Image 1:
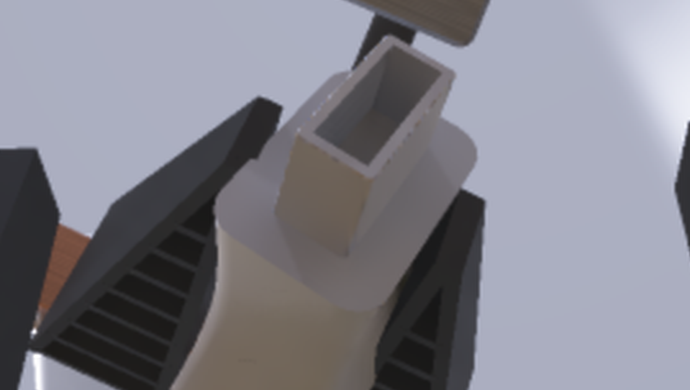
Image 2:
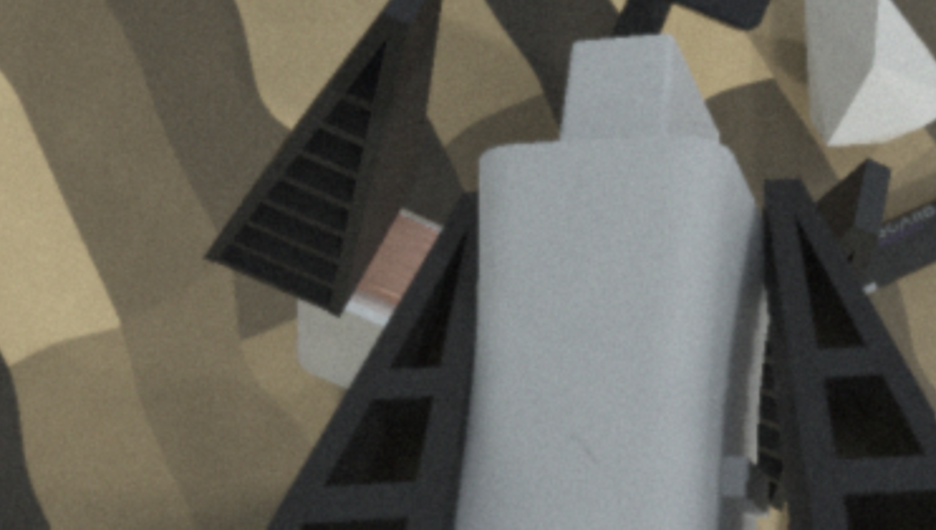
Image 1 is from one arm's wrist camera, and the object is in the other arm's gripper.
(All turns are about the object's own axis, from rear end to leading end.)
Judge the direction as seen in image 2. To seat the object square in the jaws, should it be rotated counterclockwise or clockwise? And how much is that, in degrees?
13° clockwise
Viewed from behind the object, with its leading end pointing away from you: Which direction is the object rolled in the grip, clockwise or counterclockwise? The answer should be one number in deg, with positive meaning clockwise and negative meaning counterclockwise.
-13
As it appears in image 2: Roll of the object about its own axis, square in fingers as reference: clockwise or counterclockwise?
counterclockwise
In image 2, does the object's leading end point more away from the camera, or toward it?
away
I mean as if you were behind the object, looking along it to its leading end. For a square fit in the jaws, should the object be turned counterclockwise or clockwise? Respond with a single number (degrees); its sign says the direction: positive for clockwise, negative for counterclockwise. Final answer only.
+13
